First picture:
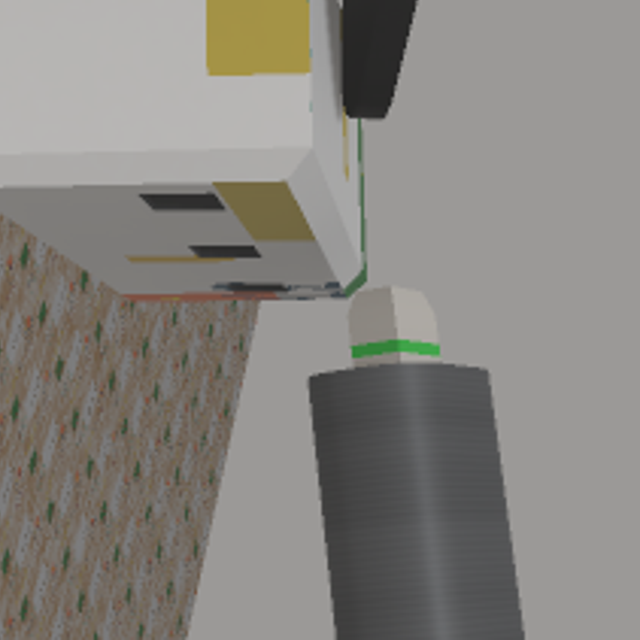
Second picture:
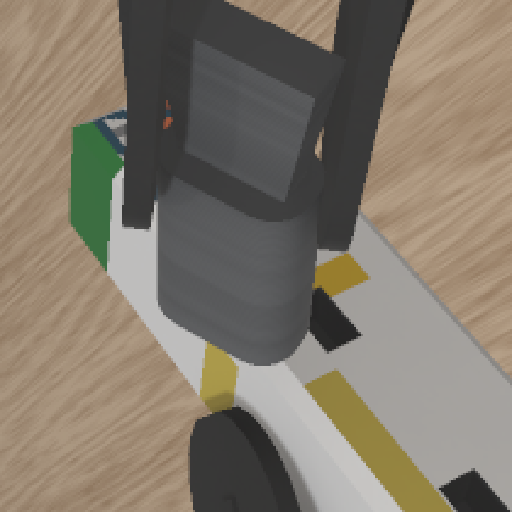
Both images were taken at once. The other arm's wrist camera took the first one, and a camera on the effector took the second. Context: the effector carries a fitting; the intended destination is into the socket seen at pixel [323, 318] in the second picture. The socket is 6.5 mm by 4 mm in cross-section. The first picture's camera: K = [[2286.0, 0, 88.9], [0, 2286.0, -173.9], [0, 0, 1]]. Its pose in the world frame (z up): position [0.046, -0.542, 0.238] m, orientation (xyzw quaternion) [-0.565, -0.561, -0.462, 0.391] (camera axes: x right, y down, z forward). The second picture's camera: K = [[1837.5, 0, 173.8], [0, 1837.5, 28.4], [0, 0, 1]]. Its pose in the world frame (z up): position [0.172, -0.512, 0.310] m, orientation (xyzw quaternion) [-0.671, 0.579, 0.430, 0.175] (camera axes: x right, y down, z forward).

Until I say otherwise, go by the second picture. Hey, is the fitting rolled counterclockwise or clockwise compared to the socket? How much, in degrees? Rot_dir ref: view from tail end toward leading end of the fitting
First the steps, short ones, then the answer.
Across its leading end, its midline runs from [210, 328] to [251, 351]
Matched to the socket, that would run from [217, 322] to [244, 357]
So it's rolled about 24° counterclockwise
Final answer: counterclockwise, 24 degrees

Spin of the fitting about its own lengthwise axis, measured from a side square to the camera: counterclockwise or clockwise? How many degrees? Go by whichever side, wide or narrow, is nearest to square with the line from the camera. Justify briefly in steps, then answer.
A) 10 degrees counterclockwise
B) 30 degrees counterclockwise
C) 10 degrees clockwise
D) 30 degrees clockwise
Across its leading end, its midline runs from [210, 328] to [251, 351]
Square to the camera, that would run from [206, 338] to [255, 341]
So it's rolled about 30° clockwise
Final answer: D

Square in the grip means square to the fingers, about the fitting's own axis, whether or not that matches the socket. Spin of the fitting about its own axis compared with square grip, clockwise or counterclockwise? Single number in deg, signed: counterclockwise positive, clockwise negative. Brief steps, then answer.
Across its leading end, its midline runs from [210, 328] to [251, 351]
Square in the fingers, that would run from [206, 337] to [255, 341]
So it's rolled about 28° clockwise
Final answer: -28

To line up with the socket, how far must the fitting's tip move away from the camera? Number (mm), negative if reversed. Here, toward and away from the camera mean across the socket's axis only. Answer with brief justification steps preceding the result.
The second picture: leading end at [231, 339], socket at [323, 318]
The first picture: leading end at [388, 291], socket at [226, 251]
Let g be the gap along the axis, d the offset away from the second picture's camera, and s the offset to the right in the second picture
s ≈ -7.9 mm
In the second picture it looks -3.4 mm out along the axis: 0.62 g + 0.78 d + 0.03 s = -3.4
In the first picture it looks 2.5 mm out along the axis: 0.99 g + 0.09 d - 0.07 s = 2.5
Solving: g = 2.5 mm, d = -6.1 mm
Final answer: 6.1

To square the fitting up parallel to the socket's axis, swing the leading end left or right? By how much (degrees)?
left, 2 degrees

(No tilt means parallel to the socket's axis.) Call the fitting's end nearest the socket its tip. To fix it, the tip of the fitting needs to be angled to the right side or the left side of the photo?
It needs to be angled to the left side.

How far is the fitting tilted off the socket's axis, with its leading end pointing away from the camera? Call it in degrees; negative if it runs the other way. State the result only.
5
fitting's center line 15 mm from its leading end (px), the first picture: [420, 546]
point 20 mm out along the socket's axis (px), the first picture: [231, 590]
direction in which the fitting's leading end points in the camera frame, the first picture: [-0.08, -0.94, 0.34]
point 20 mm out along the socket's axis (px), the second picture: [352, 171]
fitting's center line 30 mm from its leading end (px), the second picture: [242, 123]
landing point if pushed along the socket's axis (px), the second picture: [228, 356]
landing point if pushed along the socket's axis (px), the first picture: [387, 250]

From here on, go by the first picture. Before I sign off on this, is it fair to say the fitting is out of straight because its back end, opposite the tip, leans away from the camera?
No
